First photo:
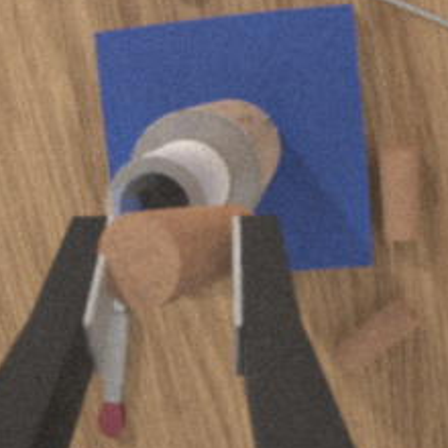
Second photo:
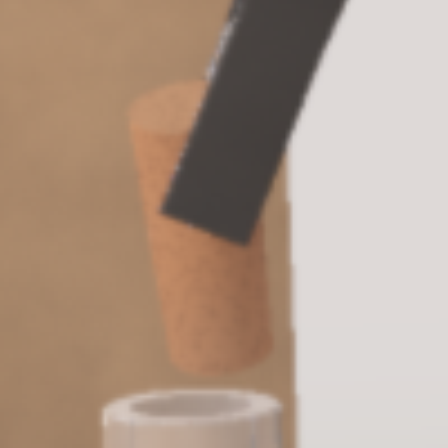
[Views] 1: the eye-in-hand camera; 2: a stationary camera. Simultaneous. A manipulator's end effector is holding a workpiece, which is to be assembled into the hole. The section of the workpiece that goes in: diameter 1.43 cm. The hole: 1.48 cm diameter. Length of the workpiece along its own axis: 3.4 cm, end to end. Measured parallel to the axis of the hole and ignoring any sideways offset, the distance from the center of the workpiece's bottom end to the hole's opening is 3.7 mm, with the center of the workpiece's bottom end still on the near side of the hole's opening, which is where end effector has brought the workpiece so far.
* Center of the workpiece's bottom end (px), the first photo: [233, 237]
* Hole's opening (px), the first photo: [154, 208]
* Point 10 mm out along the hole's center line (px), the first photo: [141, 218]
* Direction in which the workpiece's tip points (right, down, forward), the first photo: [0.44, -0.06, 0.90]
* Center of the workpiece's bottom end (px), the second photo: [221, 349]
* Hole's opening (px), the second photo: [191, 405]
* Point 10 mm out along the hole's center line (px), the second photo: [188, 323]
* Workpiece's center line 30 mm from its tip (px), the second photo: [193, 133]
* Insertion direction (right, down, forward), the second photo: [0.04, 1.00, 0.04]
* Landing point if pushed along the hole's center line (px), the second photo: [222, 378]
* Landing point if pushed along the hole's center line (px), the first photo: [235, 232]
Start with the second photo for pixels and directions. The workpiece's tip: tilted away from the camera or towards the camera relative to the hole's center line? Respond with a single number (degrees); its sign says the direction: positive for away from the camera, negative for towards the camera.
19
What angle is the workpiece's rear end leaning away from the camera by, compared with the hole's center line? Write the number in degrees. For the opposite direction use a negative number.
-19
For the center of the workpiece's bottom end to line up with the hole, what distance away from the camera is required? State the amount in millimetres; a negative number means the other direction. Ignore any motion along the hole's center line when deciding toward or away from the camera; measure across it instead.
-16.7
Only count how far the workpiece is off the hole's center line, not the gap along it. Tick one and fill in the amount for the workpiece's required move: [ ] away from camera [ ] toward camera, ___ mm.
Toward camera, 16.7 mm
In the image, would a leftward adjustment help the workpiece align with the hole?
Yes
